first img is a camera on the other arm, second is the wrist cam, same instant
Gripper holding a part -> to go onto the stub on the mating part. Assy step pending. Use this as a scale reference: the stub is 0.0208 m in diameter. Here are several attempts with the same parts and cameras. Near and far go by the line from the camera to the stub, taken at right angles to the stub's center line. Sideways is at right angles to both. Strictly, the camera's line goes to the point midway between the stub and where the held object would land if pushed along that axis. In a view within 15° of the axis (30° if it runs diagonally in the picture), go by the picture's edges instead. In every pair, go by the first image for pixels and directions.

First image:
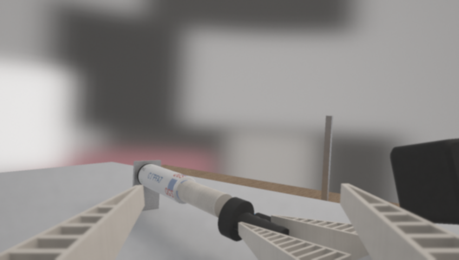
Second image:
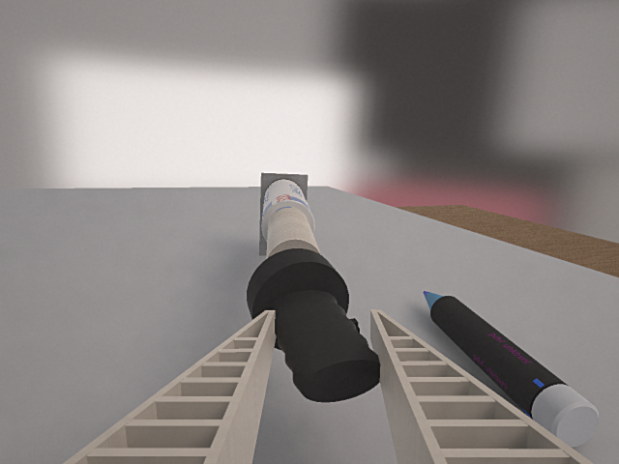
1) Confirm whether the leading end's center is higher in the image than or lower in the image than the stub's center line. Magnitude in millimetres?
lower, 5 mm
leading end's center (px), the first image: [230, 216]
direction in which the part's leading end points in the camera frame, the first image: [-0.76, -0.13, 0.63]

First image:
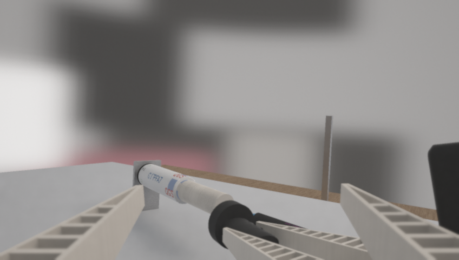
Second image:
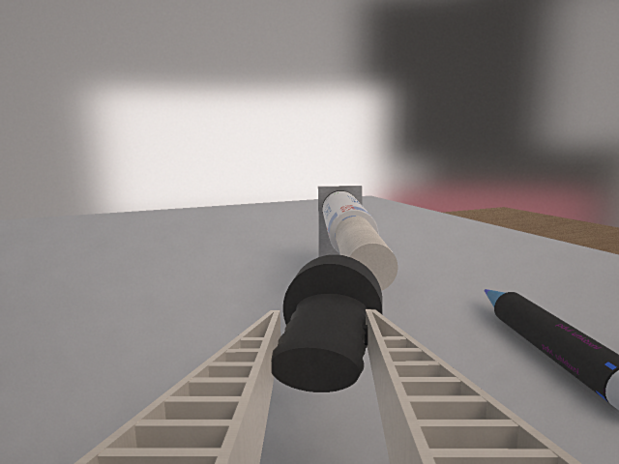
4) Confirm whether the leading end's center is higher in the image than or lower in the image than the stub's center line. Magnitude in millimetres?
lower, 10 mm
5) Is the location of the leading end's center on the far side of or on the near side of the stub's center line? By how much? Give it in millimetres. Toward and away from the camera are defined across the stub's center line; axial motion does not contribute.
near side, 14 mm
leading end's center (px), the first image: [227, 221]
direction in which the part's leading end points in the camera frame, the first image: [-0.47, -0.02, 0.88]

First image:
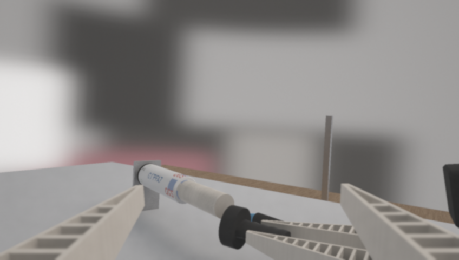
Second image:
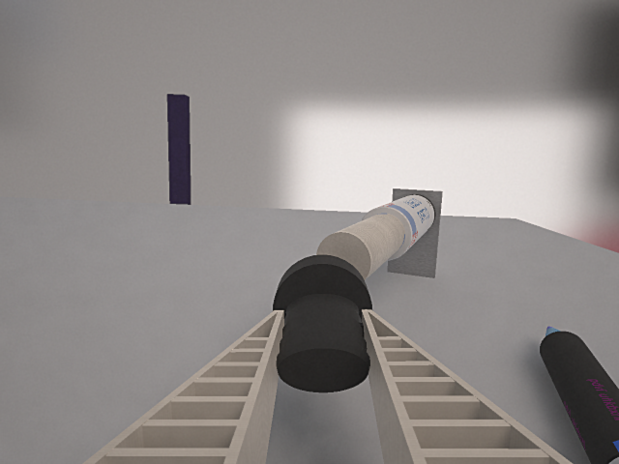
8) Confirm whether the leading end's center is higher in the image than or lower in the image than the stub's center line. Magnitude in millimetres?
lower, 12 mm
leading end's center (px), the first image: [228, 224]
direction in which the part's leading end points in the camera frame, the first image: [-0.86, -0.08, 0.50]

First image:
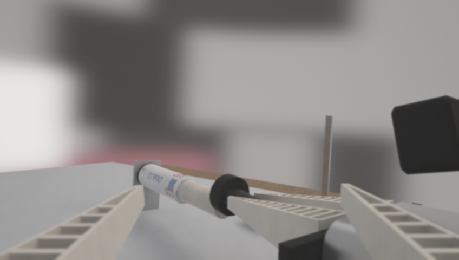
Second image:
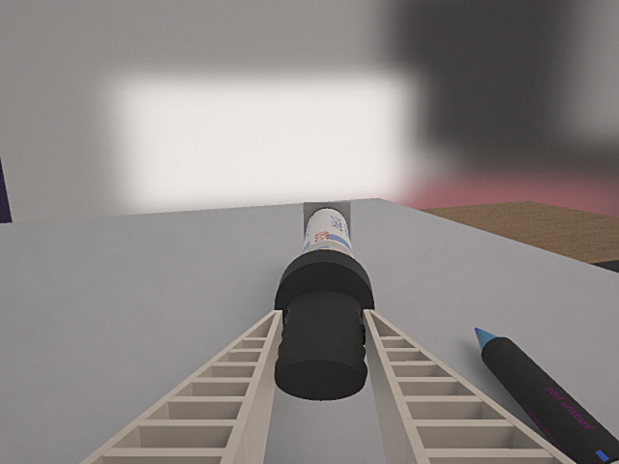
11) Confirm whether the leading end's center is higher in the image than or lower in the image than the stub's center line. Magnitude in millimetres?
higher, 11 mm
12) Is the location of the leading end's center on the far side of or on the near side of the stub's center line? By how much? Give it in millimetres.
near side, 5 mm
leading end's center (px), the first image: [225, 192]
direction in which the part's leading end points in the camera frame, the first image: [-0.59, -0.11, 0.80]
